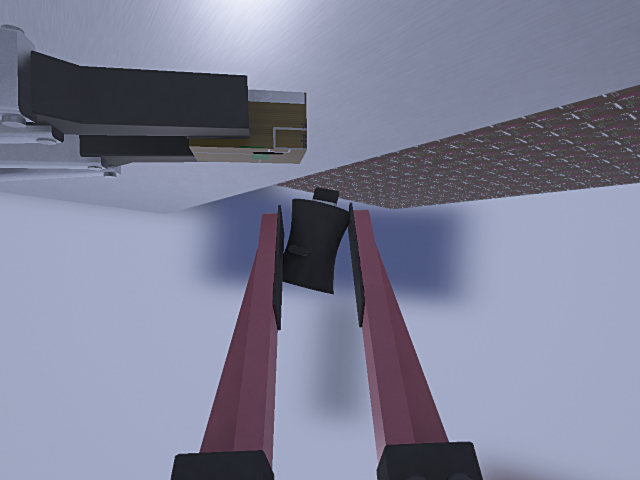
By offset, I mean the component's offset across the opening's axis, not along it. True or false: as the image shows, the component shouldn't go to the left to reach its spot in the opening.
False
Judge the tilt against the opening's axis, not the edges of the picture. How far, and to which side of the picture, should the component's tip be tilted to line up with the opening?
16° to the left
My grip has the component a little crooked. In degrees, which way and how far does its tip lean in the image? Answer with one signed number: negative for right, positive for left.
-16°
